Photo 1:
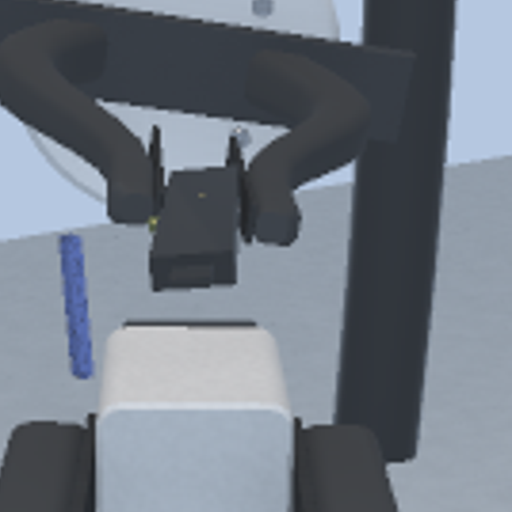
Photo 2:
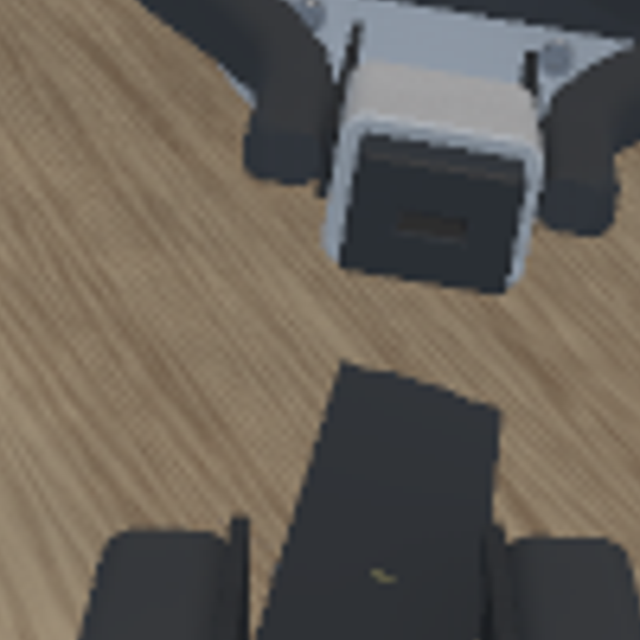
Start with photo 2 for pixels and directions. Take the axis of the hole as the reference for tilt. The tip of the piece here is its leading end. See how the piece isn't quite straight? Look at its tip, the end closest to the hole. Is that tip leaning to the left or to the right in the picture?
Right
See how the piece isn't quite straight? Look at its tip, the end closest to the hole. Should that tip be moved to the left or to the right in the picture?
Left
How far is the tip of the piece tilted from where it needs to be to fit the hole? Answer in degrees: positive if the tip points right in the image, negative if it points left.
+3.7°
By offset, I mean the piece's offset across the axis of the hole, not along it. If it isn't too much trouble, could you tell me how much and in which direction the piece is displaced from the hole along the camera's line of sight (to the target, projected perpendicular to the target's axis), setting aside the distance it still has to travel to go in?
2 mm away from the camera
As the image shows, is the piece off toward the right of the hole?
No
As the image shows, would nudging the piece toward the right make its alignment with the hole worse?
No
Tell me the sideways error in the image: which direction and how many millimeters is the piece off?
Left, 1 mm
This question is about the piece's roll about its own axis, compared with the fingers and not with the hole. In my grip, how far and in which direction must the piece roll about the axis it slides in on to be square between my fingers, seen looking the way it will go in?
14.9° counterclockwise
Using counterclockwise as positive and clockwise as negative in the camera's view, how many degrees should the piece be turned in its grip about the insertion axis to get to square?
+14.9°
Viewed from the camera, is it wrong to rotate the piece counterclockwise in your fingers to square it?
No
